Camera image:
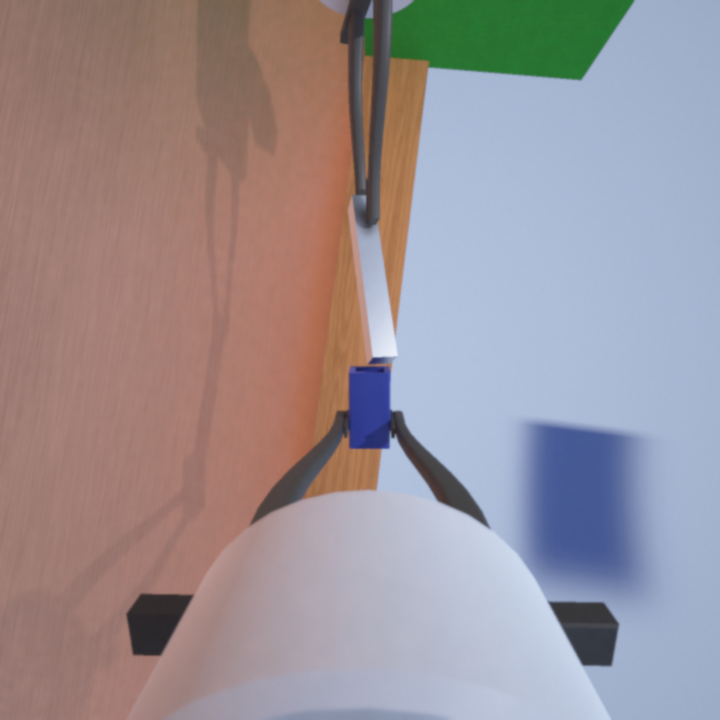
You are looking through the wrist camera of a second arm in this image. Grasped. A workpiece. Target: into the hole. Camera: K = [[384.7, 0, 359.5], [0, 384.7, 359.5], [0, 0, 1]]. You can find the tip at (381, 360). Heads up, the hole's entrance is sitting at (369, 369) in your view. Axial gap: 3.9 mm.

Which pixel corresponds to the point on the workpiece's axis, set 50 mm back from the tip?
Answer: (369, 272)

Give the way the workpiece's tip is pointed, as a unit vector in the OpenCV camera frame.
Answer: [0.11, 0.95, -0.29]

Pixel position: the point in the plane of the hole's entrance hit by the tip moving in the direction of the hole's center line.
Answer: (381, 368)

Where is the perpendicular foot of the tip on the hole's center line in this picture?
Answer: (369, 361)

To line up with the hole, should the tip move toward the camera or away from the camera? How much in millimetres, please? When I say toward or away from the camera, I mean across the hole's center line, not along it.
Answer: Hard to tell from this view: somewhere between 11.0 mm toward and 1.0 mm away. A closer look or another angle would help.

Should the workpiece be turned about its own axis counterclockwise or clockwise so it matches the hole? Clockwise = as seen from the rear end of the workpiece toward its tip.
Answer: clockwise

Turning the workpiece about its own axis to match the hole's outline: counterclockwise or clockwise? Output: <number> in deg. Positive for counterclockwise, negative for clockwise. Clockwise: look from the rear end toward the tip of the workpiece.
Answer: -16

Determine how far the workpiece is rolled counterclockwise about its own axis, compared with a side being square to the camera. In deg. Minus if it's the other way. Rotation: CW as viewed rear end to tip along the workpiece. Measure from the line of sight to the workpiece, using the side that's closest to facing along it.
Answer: +18

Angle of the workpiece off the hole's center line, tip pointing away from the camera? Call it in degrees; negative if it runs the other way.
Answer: -25

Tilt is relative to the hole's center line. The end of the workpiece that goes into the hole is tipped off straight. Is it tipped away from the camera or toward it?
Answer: toward

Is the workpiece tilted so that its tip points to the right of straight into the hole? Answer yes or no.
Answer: yes

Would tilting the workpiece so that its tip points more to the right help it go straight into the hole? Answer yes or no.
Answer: no
